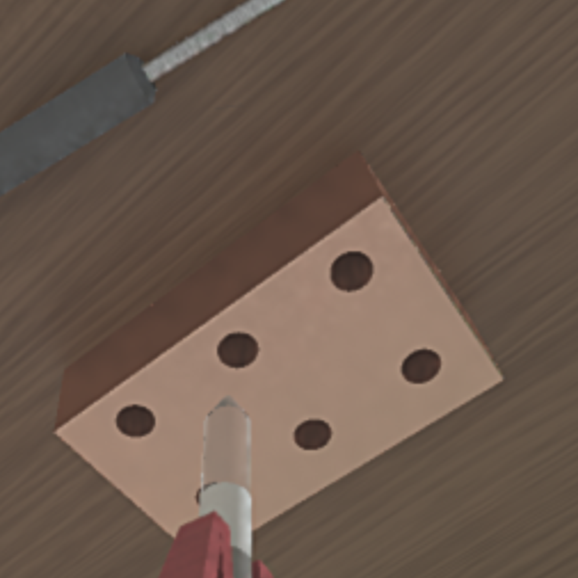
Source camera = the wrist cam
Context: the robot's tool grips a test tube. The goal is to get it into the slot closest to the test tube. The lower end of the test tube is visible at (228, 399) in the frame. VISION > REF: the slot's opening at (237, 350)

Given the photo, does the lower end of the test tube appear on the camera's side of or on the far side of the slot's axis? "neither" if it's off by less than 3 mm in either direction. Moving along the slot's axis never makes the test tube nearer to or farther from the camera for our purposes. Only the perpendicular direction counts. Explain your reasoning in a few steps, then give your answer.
Tip at (228, 399), slot at (237, 350)
Gap along the axis ≈ 29.9 mm
Pushed straight in, it lands at (220, 327)
Its miss has a component of 25.1 px towards the camera
Scale that way ≈ 3.83 px/mm
Offset = 25.1 / 3.83 = 6.6 mm
Answer: camera's side
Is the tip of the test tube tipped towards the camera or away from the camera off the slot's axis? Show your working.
If it were straight, the test tube would be seen about 34° from end-on
It's seen about 36° from end-on
Its rear end leans 36 - 34 = 2° away from the camera, so its tip points towards the camera
Answer: towards
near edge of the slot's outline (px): (235, 332)
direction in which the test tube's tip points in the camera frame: [0.01, -0.66, 0.75]
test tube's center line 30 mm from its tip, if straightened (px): (238, 494)
